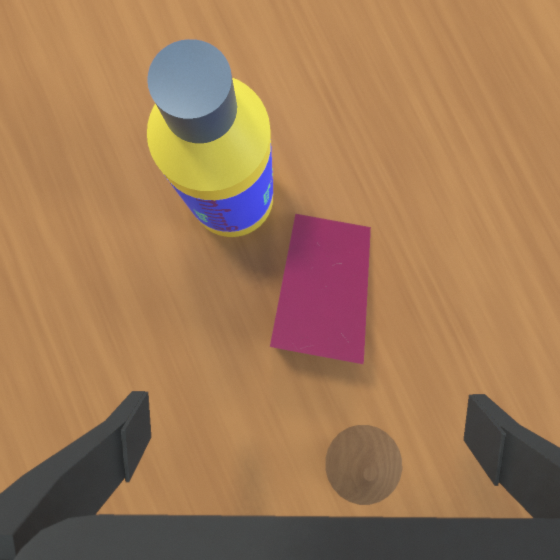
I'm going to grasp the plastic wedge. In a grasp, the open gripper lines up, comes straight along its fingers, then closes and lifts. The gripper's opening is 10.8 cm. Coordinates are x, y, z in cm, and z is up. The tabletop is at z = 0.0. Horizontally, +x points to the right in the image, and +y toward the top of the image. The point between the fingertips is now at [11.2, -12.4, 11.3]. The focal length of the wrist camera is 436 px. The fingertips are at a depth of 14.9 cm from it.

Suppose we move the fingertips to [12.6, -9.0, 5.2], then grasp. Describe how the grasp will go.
The fingers miss it, and close on air.

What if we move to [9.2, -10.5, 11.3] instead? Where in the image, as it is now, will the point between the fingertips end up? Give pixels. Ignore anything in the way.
[251, 361]

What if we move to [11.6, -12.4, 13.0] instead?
[323, 428]

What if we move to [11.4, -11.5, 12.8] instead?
[318, 397]

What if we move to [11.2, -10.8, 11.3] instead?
[307, 371]
